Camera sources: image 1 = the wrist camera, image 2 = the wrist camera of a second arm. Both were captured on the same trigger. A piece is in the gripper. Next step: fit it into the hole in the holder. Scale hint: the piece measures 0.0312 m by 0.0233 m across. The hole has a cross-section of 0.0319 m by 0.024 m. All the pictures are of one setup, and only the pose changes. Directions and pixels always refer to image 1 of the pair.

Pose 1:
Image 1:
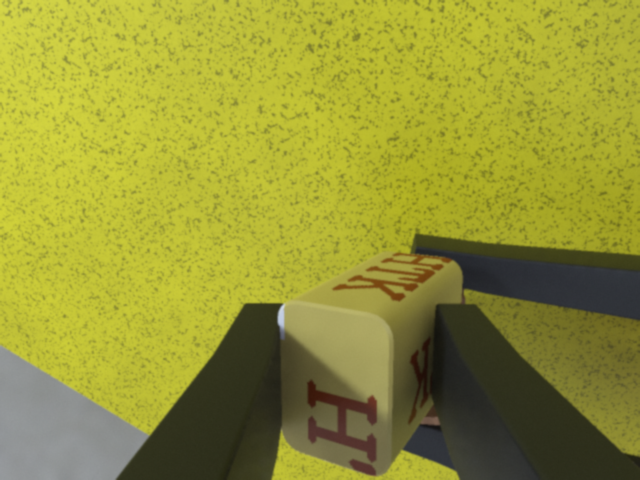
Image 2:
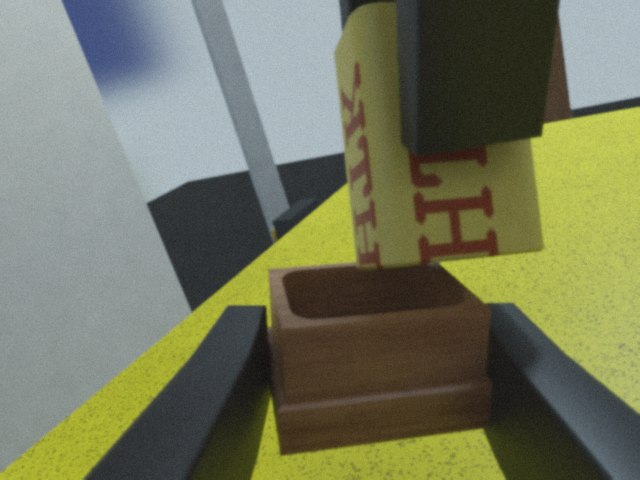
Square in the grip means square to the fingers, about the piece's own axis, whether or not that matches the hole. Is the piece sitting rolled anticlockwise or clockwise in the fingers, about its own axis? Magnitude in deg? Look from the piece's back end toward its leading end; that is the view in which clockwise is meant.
0°
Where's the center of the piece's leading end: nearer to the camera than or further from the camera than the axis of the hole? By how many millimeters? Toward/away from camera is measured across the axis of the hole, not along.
14.6 mm nearer
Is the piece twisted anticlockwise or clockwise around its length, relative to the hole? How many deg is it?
0°

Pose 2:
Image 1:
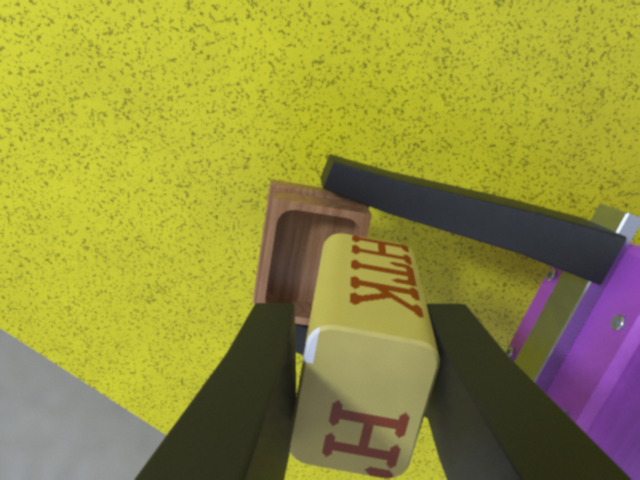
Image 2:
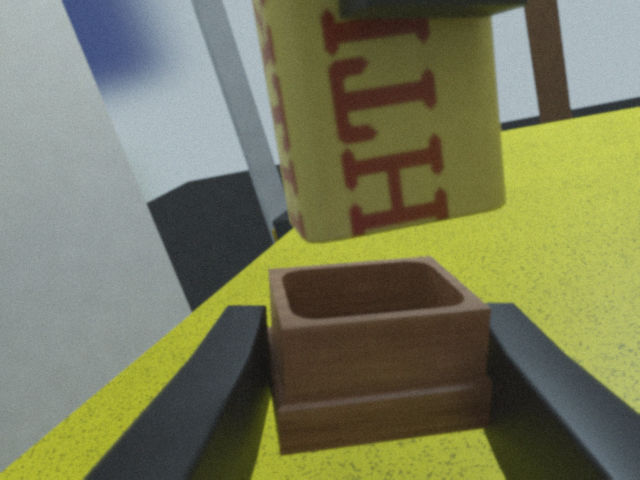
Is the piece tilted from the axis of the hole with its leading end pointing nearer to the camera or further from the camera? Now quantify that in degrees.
4° nearer
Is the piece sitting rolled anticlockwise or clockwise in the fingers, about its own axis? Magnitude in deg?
10° clockwise
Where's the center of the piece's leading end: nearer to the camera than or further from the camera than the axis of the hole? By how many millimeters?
4.2 mm further
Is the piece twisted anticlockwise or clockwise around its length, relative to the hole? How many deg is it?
0°
